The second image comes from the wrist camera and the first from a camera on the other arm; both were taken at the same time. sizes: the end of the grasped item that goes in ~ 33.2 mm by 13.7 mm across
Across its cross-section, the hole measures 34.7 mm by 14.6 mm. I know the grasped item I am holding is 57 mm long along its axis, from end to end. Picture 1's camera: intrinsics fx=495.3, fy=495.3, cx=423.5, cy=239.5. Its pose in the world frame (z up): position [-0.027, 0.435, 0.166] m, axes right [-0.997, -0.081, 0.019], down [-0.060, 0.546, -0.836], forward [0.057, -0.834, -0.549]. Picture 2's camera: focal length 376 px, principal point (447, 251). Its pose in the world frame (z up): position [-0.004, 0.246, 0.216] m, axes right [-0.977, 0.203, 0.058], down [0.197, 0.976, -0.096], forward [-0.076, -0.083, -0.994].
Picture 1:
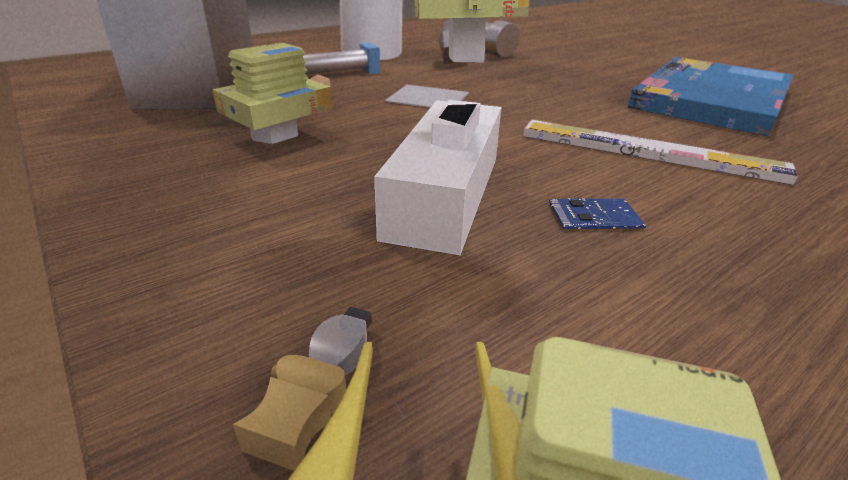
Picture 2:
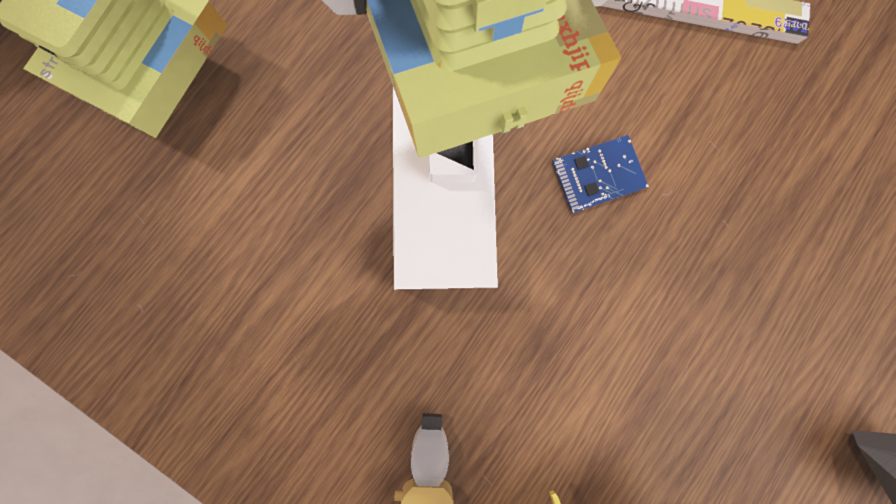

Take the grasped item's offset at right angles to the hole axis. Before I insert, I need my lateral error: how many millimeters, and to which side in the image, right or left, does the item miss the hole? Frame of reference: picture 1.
2.2 mm, right

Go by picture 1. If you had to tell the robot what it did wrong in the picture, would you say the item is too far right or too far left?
I'd say it's too far right.

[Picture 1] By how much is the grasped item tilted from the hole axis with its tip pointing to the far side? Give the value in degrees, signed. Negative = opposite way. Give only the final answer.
-8

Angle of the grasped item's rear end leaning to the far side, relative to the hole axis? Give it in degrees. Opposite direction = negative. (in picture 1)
8

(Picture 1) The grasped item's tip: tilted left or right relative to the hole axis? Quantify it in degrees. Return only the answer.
3 deg right

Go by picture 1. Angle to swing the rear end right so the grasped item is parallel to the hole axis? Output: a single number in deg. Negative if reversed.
3

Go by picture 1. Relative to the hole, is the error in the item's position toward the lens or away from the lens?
Away from the lens

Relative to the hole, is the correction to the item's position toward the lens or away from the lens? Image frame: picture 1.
Toward the lens

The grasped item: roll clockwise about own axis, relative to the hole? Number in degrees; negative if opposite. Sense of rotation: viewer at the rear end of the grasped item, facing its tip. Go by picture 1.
-18
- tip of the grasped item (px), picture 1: (465, 59)
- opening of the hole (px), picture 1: (457, 112)
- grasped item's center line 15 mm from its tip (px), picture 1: (465, 25)
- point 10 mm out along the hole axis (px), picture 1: (458, 93)
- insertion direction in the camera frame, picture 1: [-0.02, 0.84, 0.55]
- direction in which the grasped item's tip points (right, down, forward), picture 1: [0.02, 0.90, 0.43]
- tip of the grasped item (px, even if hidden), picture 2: (465, 81)
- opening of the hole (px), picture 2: (453, 124)
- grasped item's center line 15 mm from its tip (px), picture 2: (466, 43)
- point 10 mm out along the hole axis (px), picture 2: (455, 112)
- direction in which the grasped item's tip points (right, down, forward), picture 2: [0.02, 0.22, 0.98]
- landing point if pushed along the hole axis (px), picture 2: (457, 119)
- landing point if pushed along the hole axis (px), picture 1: (461, 111)
